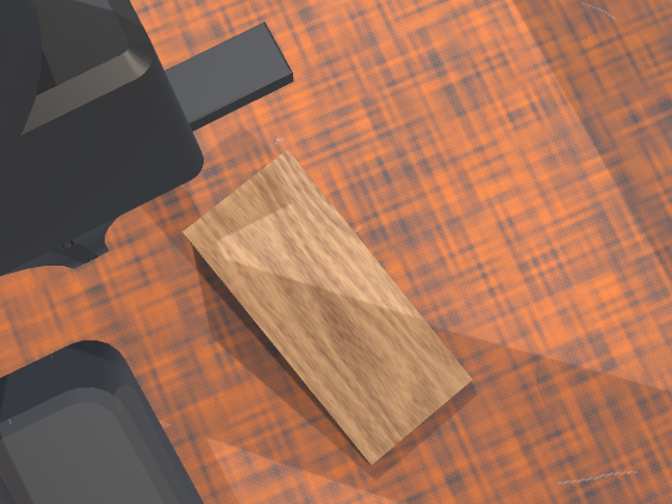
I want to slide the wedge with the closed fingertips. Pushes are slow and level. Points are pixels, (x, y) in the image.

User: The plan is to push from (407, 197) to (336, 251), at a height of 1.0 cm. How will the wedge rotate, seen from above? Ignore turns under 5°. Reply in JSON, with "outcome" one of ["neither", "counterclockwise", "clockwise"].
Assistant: {"outcome": "neither"}
